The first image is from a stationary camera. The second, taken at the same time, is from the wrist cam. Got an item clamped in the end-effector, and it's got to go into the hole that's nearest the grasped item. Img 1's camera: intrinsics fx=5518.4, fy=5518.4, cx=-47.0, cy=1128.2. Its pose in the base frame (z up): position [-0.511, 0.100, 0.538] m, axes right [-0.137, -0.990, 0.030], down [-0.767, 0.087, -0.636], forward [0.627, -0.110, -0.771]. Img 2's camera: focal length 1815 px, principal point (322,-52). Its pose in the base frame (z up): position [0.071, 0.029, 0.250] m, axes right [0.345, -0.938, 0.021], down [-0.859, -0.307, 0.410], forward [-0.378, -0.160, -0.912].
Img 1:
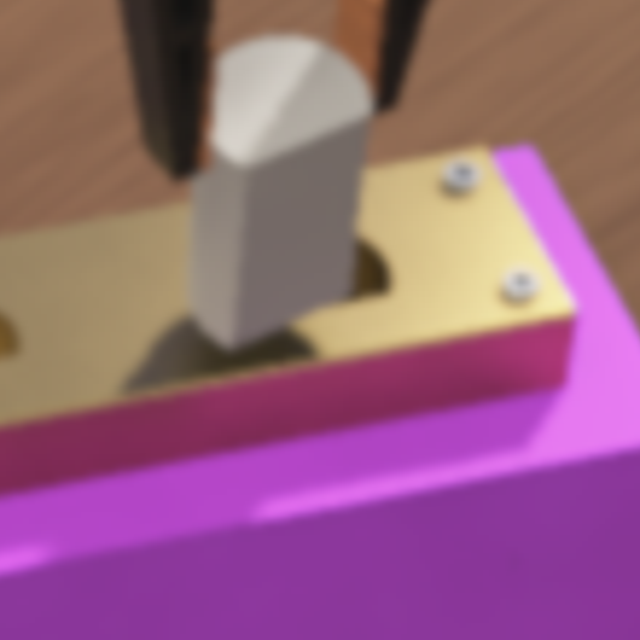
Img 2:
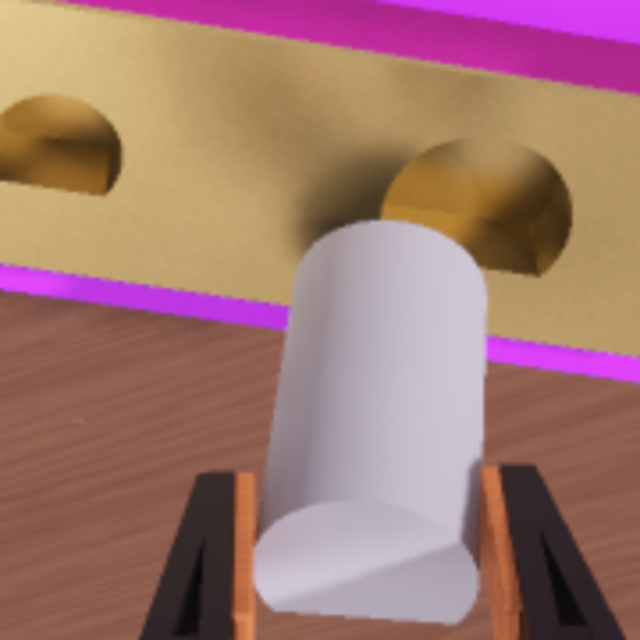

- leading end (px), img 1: (268,288)
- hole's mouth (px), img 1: (310,276)
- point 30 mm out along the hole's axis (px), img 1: (330,82)
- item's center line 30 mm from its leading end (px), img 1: (282,130)
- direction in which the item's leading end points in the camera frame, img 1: [0.00, 0.47, 0.88]
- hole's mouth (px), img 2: (477,219)
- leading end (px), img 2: (389,292)
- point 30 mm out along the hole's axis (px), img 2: (510,404)
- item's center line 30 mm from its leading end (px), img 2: (368,533)
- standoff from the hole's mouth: 6 mm
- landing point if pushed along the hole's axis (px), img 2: (386,261)
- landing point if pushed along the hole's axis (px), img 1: (264,324)
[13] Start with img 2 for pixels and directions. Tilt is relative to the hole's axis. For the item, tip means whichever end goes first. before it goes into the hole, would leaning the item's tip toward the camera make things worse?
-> yes
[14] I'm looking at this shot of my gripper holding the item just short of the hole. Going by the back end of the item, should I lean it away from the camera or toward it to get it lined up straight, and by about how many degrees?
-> Toward the camera, 8°
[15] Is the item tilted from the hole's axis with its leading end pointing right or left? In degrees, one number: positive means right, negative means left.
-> 8
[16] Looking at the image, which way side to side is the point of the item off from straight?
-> Right
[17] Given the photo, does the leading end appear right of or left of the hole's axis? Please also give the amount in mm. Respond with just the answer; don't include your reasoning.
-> left, 10 mm
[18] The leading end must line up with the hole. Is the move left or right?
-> right
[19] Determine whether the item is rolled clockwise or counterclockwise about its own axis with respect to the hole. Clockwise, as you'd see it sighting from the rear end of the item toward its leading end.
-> counterclockwise
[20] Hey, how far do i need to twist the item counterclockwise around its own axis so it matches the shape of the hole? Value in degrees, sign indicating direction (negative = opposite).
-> -11
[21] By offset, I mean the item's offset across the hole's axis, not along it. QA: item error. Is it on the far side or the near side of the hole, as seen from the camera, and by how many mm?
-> Far side, 4 mm
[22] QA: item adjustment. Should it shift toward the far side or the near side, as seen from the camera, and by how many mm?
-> Near side, 4 mm
